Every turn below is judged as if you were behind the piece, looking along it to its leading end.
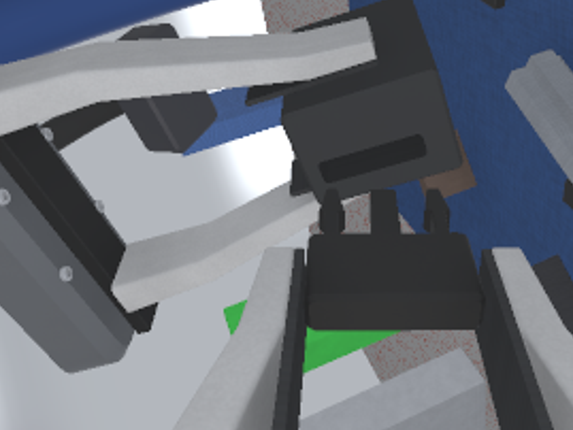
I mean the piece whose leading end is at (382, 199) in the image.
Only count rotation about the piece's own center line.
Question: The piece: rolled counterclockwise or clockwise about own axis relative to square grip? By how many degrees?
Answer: 0.0°
